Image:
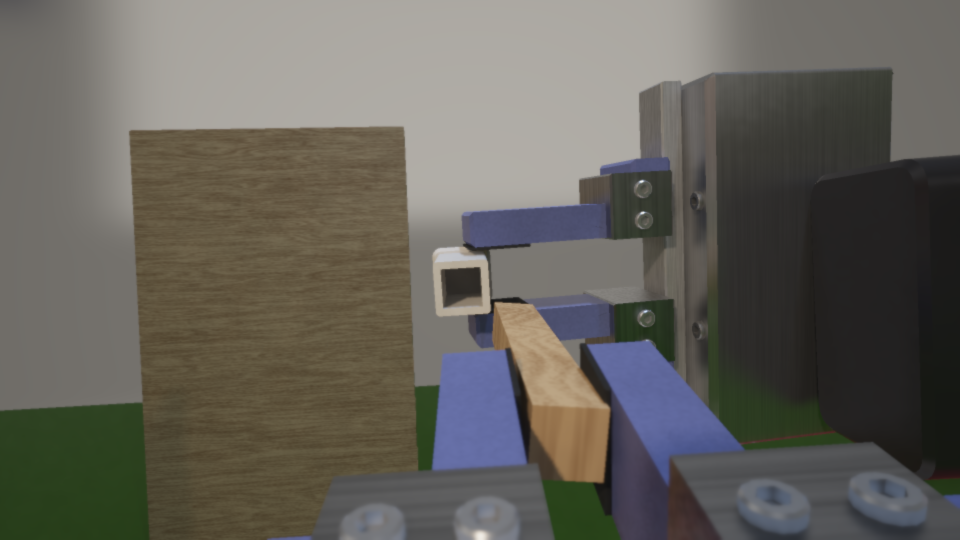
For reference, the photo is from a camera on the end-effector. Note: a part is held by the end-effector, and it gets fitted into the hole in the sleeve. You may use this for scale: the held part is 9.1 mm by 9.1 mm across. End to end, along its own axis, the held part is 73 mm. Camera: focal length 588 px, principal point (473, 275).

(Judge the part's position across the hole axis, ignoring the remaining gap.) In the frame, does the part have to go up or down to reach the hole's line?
It has to go up in the frame.

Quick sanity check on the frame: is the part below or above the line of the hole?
Below

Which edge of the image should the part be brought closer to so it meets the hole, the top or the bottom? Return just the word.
top

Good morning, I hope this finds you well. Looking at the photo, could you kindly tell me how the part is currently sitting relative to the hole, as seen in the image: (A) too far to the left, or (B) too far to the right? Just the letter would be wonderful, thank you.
B

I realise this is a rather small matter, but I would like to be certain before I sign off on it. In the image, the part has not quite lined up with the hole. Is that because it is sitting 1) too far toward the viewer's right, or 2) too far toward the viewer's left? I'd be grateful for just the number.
1

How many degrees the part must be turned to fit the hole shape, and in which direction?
7° counterclockwise

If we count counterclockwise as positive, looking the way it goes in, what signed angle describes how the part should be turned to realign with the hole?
7°

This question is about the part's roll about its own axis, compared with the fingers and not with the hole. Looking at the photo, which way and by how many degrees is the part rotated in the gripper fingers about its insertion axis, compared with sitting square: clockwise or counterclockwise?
clockwise, 7°
